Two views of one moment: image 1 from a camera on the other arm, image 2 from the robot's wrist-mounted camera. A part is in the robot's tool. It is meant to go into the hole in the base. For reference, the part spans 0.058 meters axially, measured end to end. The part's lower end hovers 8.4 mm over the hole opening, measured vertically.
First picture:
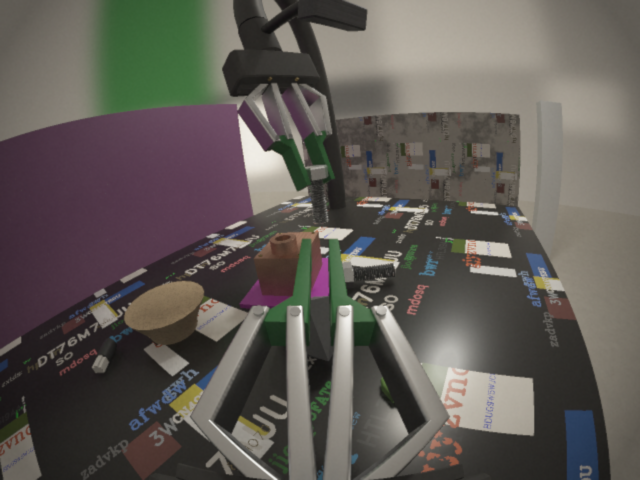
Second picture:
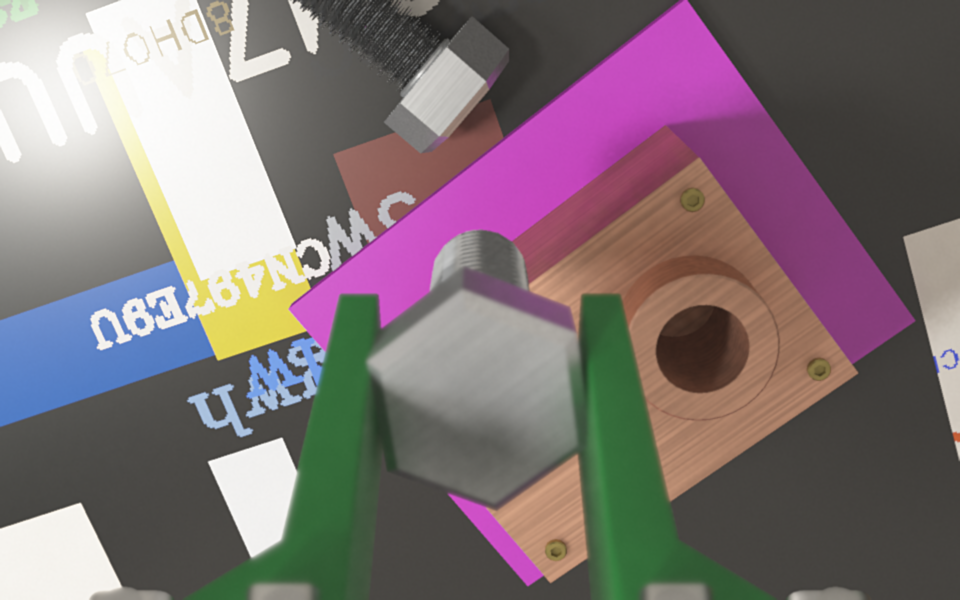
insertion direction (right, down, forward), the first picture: [0.11, 0.93, 0.36]
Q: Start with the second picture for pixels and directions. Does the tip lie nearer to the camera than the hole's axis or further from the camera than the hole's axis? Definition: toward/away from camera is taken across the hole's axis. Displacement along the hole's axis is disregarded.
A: nearer
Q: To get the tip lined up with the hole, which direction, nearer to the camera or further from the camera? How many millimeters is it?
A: further, 26.5 mm
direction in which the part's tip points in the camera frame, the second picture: [0.00, -0.30, 0.96]
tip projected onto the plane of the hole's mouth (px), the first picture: (321, 229)
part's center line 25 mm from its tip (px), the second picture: (480, 320)
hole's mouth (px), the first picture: (282, 237)
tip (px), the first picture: (321, 221)
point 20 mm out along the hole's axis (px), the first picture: (279, 219)
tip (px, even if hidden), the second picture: (480, 273)
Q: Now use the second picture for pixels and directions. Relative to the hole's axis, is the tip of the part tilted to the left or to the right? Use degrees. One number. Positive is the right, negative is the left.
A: -1
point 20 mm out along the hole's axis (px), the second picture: (723, 389)
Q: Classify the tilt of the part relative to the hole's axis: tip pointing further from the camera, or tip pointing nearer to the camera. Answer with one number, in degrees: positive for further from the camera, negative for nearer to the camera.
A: -1
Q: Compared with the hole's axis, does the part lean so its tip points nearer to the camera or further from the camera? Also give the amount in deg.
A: nearer, 1°
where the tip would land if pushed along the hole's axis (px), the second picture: (480, 261)
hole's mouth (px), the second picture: (702, 349)
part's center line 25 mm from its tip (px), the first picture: (317, 198)
